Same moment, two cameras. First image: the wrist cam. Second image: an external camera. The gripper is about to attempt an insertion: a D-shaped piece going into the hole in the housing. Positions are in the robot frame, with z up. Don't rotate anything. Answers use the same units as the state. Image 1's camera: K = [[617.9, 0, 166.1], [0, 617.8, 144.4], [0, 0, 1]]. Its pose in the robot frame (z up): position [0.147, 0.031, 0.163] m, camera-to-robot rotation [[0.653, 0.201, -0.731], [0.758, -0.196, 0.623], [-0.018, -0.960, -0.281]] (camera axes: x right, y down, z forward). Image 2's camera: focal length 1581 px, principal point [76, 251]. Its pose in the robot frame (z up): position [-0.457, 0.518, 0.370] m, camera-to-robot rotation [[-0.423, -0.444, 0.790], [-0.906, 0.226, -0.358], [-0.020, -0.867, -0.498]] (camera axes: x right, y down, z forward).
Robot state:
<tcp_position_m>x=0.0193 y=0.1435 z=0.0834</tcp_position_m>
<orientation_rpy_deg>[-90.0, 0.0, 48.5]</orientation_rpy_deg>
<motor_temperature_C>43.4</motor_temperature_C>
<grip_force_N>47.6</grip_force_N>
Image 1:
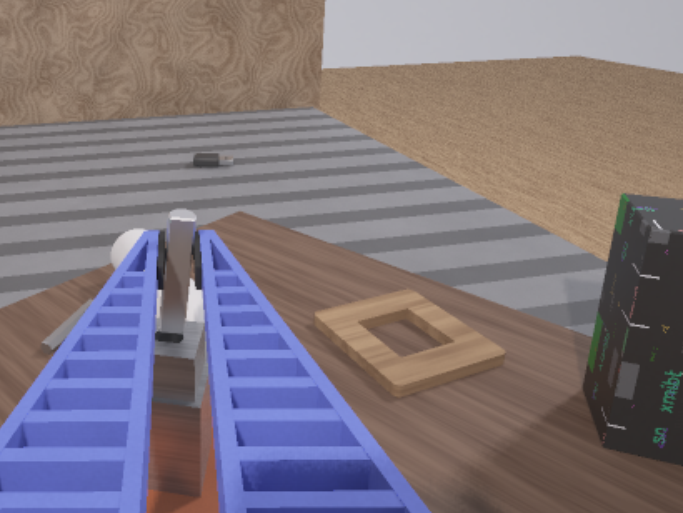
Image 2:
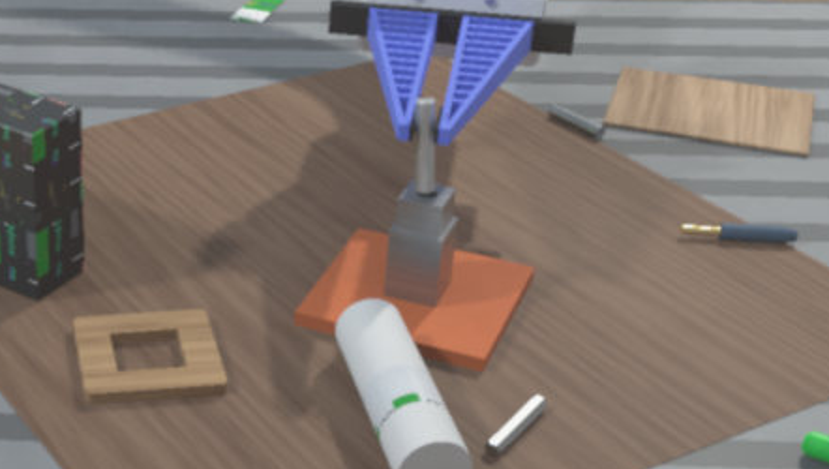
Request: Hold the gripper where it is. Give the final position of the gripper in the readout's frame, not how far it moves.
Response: x=0.0193 y=0.1435 z=0.0834
